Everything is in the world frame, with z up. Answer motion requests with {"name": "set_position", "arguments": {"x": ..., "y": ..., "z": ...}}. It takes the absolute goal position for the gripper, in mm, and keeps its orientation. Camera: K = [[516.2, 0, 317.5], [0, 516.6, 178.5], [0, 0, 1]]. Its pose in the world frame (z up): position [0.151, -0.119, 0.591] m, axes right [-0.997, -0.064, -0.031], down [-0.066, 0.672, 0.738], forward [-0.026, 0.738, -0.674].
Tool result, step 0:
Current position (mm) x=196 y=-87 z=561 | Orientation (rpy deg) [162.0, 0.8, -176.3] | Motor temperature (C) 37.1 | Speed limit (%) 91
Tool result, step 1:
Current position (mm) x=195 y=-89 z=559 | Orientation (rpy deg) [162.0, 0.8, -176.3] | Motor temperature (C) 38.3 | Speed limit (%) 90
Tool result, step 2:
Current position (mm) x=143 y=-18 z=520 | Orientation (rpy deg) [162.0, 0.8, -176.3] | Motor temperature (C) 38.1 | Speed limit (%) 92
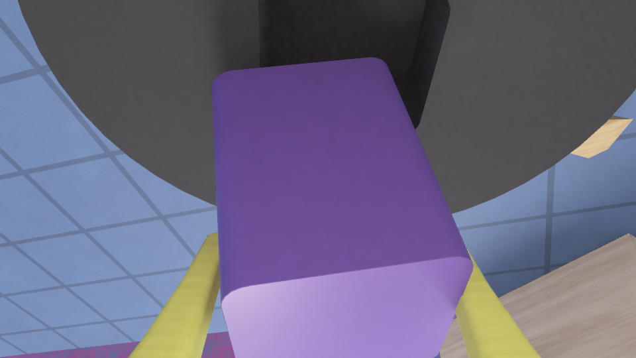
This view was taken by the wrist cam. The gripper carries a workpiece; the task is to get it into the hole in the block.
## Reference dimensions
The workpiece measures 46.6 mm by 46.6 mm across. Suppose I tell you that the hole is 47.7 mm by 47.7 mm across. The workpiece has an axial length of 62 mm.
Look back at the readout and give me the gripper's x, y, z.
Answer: x=143 y=-18 z=520
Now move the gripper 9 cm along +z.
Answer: {"name": "set_position", "arguments": {"x": 143, "y": -18, "z": 610}}
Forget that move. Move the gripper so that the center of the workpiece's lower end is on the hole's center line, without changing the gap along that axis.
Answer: {"name": "set_position", "arguments": {"x": 132, "y": -35, "z": 520}}
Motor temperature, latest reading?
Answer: 38.1 C
